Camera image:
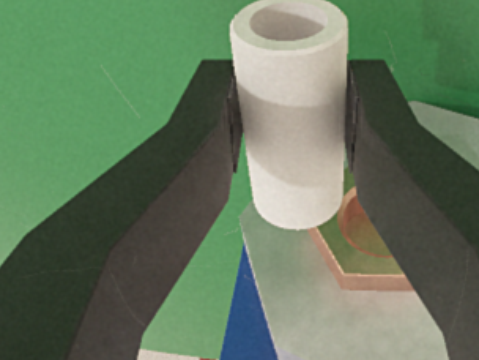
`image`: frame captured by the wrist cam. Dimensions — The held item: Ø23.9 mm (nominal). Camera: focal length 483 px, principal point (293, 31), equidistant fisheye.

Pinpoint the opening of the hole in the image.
(386, 216)
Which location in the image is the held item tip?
(298, 193)
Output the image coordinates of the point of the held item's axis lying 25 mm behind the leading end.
(294, 125)
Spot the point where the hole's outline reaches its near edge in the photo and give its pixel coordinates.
(385, 252)
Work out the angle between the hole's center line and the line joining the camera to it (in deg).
35
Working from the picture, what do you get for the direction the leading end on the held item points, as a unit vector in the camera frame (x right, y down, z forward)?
[0.04, 0.86, 0.51]
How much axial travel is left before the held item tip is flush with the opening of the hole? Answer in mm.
33 mm
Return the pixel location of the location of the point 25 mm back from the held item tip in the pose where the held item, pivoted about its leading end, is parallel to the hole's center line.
(294, 129)
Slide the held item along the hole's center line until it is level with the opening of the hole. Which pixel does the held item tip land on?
(301, 253)
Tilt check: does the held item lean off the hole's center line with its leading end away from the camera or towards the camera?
Towards
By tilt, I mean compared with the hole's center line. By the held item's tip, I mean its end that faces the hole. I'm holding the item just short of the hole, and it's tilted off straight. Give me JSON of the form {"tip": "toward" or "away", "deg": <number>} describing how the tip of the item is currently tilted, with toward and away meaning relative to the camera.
{"tip": "toward", "deg": 3}
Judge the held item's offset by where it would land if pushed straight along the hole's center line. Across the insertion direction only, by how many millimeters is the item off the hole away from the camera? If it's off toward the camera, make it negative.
-17 mm
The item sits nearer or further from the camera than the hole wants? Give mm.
Nearer, 17 mm.
